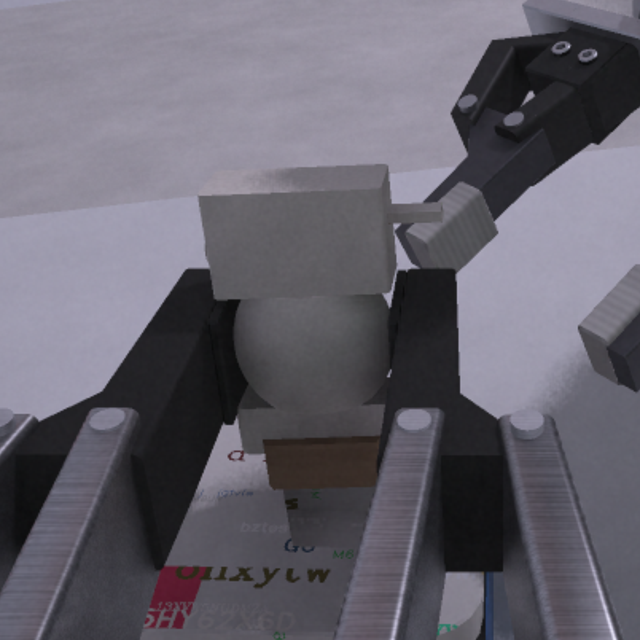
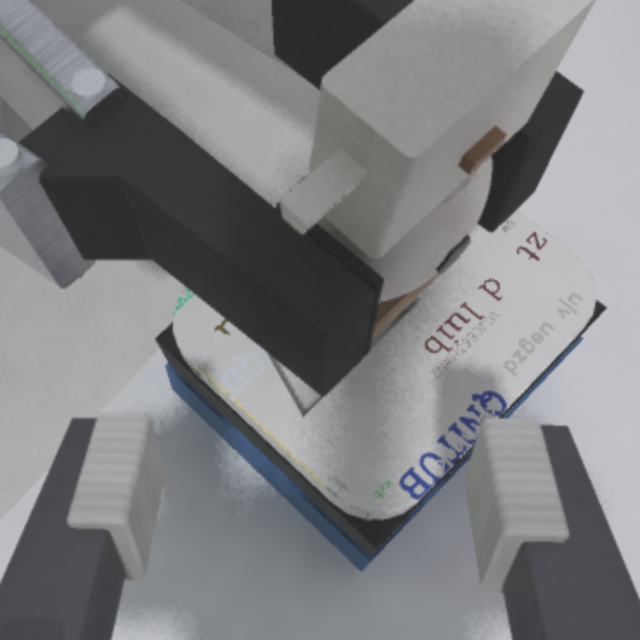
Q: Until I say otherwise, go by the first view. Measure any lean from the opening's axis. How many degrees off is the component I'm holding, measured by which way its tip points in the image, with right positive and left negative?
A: 3.7°

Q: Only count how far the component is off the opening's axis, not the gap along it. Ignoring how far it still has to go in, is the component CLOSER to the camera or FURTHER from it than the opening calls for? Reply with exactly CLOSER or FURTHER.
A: FURTHER

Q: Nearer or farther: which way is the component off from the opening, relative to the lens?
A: Farther

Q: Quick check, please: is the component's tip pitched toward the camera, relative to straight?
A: Yes

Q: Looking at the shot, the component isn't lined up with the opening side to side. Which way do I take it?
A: Right

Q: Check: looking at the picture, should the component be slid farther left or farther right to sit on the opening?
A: Farther right
